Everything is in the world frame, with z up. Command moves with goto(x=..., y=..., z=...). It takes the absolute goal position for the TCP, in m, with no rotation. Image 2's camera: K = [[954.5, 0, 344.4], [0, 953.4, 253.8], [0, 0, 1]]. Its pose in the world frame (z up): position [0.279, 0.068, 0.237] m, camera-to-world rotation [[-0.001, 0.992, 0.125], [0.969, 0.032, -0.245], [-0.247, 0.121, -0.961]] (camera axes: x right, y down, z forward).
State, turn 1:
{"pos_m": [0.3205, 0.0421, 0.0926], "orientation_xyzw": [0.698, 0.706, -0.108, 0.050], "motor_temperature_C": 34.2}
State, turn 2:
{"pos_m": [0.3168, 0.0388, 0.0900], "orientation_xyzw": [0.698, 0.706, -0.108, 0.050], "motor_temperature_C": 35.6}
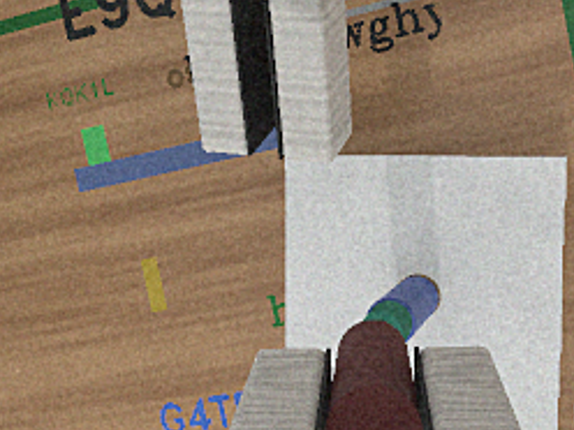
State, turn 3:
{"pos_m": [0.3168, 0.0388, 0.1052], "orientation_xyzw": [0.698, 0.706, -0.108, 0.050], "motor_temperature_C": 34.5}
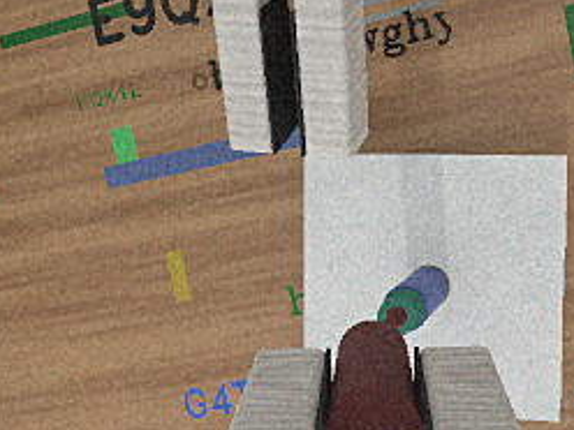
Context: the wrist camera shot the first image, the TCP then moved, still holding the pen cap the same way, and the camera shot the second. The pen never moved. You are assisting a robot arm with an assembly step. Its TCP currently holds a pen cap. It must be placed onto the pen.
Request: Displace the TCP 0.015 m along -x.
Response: goto(x=0.3018, y=0.0388, z=0.1052)
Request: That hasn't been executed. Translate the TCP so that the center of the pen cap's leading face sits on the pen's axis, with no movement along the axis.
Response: goto(x=0.3164, y=0.0366, z=0.1052)
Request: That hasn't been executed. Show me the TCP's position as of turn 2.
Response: [0.3168, 0.0388, 0.0900]
